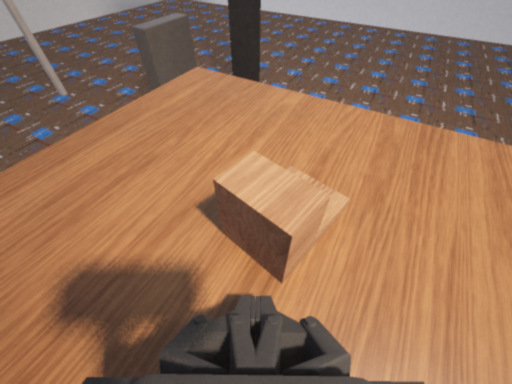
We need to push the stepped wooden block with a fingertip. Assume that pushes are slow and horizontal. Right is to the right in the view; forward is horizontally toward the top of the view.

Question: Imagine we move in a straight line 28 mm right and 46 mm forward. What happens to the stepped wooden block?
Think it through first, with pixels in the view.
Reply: The push goes from [255, 315] to [300, 236].
In the view, it goes mostly up.
The center of mass is at [276, 213]. Projected to the push's height, it's at [276, 220].
The push's line passes right of the center of mass.
Pushing up, right of the center of mass, turns it counterclockwise.
Answer: It slides, and turns counterclockwise by about 35° (seen from above).

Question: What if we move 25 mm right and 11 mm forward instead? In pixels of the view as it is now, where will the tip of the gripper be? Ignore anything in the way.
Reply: [302, 294]

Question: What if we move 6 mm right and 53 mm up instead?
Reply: [274, 270]
